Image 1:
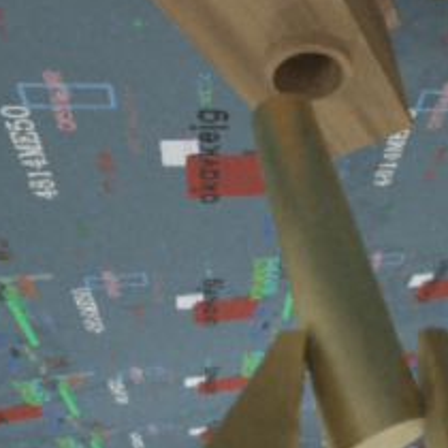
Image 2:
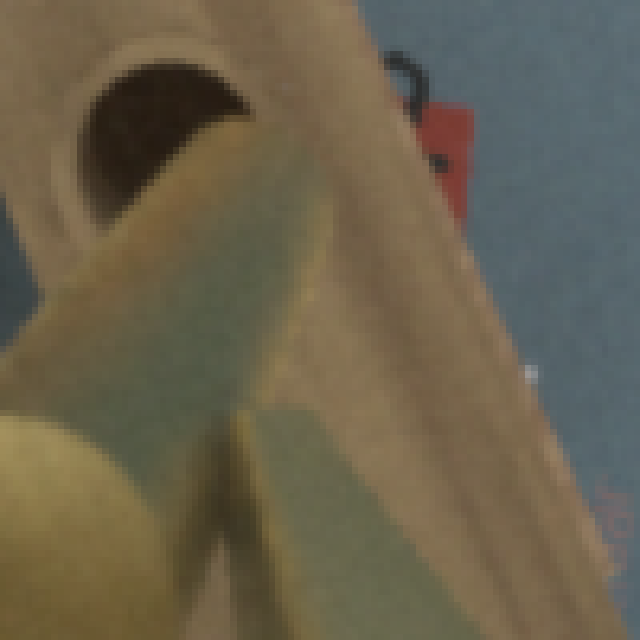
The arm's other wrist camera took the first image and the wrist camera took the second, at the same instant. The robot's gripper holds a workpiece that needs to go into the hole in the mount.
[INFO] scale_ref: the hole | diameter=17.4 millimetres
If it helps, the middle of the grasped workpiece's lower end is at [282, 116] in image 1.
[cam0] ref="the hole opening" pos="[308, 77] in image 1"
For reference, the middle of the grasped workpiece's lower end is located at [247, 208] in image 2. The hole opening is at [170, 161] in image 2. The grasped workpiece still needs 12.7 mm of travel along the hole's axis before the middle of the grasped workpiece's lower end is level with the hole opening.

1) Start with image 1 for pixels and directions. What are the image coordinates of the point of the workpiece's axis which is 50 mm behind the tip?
[352, 348]
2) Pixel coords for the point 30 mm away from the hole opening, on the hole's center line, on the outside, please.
[317, 184]
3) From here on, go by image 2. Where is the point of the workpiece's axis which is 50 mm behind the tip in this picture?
[91, 471]
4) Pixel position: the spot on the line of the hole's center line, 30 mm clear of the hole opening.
[164, 234]
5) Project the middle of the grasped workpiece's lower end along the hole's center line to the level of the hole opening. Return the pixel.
[242, 179]
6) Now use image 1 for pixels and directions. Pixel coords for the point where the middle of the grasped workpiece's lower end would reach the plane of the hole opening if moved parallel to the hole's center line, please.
[281, 75]
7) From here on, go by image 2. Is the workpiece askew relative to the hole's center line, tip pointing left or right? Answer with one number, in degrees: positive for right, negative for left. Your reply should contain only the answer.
+11
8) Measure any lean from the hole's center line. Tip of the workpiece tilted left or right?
Right
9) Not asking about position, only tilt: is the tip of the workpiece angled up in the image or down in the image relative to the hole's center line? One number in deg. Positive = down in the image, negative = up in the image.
-4
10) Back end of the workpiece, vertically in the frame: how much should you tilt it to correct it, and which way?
4°, up
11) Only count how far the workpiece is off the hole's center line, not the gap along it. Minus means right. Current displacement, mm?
-6.6 mm
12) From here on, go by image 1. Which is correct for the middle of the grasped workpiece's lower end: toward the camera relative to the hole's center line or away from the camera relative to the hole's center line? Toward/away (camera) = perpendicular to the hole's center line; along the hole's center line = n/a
toward
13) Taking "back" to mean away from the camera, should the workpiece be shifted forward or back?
back
